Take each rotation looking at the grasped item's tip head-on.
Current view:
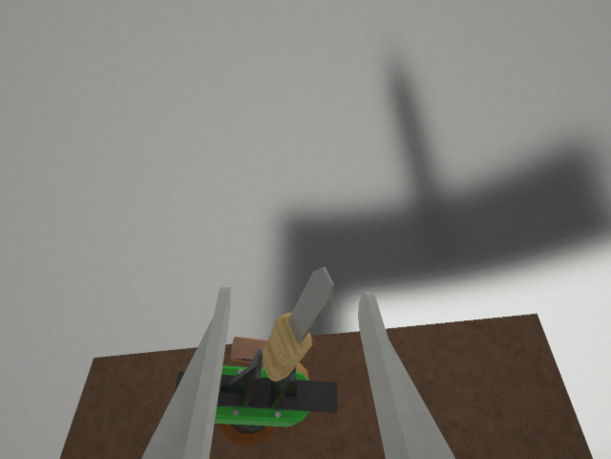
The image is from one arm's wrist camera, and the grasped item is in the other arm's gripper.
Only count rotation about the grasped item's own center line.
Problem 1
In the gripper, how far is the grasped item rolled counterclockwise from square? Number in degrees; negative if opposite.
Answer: 26
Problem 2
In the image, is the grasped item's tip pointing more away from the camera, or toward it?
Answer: toward
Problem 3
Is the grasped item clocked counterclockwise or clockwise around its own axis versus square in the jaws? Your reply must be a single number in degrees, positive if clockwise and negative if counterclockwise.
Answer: -26
